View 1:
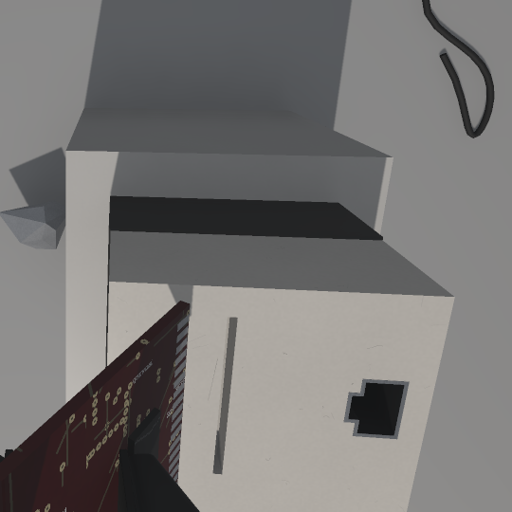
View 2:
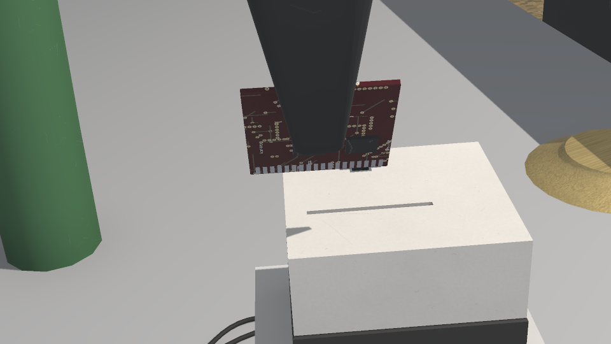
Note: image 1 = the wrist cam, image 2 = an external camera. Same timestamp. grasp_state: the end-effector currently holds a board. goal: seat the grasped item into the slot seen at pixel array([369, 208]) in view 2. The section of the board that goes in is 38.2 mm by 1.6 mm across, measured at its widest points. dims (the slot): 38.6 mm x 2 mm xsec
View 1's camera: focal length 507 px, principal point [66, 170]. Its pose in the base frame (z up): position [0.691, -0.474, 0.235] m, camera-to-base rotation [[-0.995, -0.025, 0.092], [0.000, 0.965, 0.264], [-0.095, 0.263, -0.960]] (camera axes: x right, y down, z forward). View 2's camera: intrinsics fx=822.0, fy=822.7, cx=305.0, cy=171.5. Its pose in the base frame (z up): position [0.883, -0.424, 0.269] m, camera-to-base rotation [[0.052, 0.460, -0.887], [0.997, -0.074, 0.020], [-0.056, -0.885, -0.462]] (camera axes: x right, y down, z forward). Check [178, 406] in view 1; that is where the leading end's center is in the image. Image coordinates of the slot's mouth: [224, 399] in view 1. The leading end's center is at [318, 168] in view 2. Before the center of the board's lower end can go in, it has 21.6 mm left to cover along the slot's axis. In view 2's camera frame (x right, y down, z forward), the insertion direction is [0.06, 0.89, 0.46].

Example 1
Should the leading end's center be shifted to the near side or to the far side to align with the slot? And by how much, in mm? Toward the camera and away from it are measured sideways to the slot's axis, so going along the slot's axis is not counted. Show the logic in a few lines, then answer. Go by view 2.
View 2: leading end at [318, 168], slot at [369, 208]
View 1: leading end at [178, 406], slot at [224, 399]
Let g be the gap along the axis, d the offset away from view 2's camera, and s the offset to the right in view 2
s ≈ -14.4 mm
In view 2 it looks 11.4 mm out along the axis: 0.86 g + 0.5 d + 0.02 s = 11.4
In view 1 it looks -7.3 mm across the axis (right is positive): 0.92 d - 0.38 s = -7.3
Solving: g = 21.7 mm, d = -13.9 mm
=> 13.9 mm to the far side

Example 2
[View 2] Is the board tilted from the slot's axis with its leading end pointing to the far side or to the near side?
Far side

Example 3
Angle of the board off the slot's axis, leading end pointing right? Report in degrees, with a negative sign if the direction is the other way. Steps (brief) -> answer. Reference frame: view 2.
Leading end at [318, 168]
10 mm back along its center line: [319, 149]
If it were straight, that would be at [317, 135]
The difference has a component of 2.1 px right
At about 3.69 px/mm, that's 2.1 / 3.69 = 0.6 mm
Its back end leans asin(0.6 / 10) = 3° that way, so its leading end points left
=> -3

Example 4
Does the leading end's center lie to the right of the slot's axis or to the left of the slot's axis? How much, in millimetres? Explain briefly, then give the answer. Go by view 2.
Leading end at [318, 168], slot at [369, 208]
Gap along the axis ≈ 21.6 mm
Pushed straight in, it lands at [322, 234]
Its miss has a component of 48.4 px left
Scale that way ≈ 3.36 px/mm
Offset = 48.4 / 3.36 = 14.4 mm
=> 14.4 mm left

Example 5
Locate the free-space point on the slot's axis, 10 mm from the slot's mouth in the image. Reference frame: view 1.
[235, 436]

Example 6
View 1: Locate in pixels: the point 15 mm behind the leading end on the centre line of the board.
[129, 467]

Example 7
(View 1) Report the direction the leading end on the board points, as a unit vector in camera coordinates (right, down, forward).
[0.63, -0.22, 0.75]

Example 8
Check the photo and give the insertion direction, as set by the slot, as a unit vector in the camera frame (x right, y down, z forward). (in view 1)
[0.10, -0.26, 0.96]

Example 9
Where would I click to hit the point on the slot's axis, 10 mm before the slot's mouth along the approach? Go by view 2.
[369, 179]

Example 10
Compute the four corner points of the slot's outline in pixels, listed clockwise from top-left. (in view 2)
[306, 211], [432, 201], [433, 205], [307, 214]

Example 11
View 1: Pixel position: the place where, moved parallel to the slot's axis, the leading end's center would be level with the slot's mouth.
[166, 330]

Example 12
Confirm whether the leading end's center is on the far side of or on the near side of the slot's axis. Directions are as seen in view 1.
Near side

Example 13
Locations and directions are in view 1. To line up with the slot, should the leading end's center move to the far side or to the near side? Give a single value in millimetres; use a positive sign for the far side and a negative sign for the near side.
18.2
